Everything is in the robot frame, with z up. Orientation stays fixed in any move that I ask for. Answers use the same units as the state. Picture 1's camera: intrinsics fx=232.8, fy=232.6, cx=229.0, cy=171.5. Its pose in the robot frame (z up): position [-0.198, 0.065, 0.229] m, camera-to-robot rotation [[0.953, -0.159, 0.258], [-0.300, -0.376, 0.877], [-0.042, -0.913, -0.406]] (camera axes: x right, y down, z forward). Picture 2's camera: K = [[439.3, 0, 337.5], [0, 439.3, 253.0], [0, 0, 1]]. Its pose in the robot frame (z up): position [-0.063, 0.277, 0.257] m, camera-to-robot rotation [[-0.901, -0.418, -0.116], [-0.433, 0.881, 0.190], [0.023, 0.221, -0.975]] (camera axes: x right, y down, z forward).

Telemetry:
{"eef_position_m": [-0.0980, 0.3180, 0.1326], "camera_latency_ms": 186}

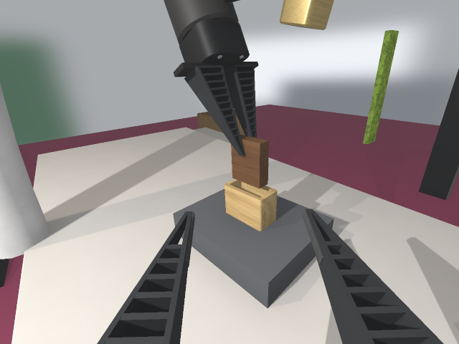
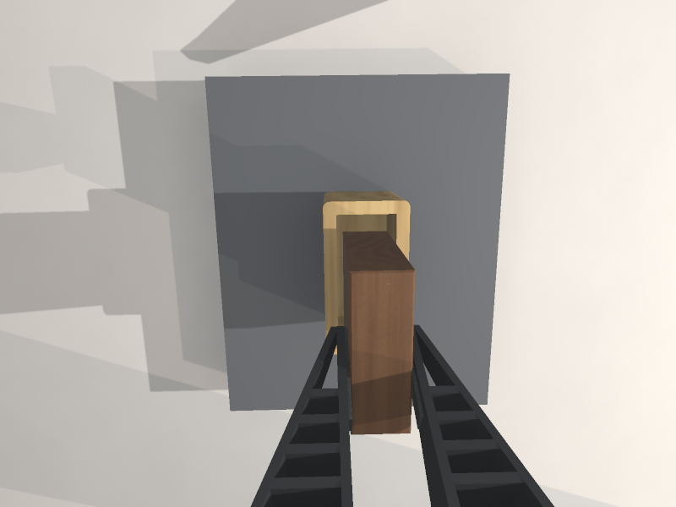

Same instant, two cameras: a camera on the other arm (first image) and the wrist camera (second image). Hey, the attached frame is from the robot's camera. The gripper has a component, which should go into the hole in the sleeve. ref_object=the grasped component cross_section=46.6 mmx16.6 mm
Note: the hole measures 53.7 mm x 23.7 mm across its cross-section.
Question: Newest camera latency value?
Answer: 186 ms

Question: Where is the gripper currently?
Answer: [-0.0980, 0.3180, 0.1326]
